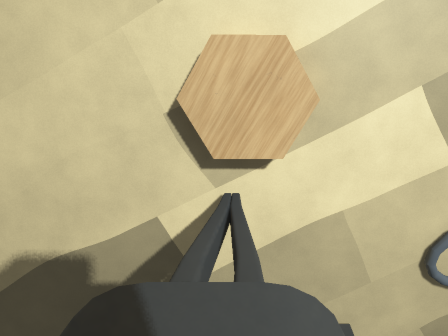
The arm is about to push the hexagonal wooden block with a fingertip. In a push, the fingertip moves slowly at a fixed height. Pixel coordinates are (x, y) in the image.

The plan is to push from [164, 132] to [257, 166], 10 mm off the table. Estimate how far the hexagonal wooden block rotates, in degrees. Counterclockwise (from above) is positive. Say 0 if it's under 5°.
29

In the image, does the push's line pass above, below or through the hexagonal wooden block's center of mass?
Below it

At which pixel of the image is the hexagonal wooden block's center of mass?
[248, 98]
